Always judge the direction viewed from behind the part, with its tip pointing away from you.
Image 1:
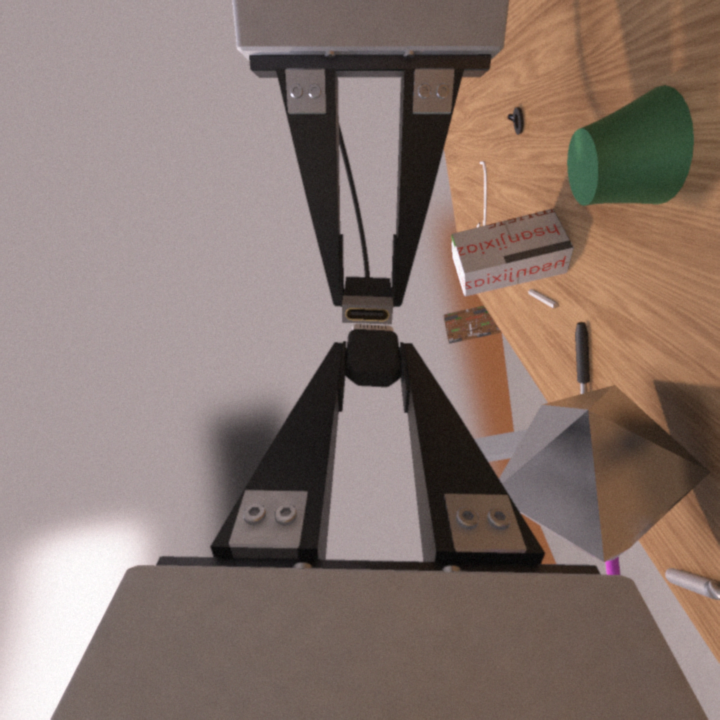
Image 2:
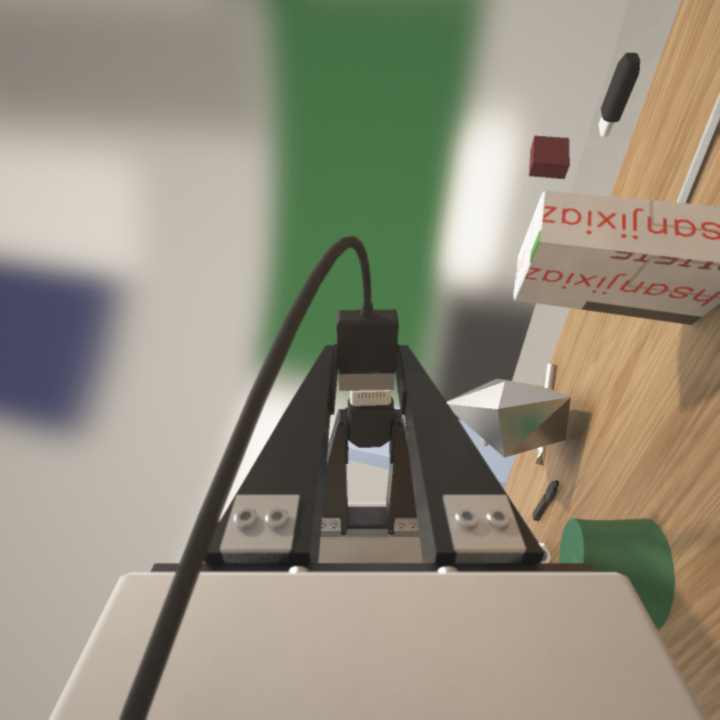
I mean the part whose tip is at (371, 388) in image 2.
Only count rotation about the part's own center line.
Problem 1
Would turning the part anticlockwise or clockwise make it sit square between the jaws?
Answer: Anticlockwise
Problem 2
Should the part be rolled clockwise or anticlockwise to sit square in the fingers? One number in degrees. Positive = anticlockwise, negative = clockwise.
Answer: 3
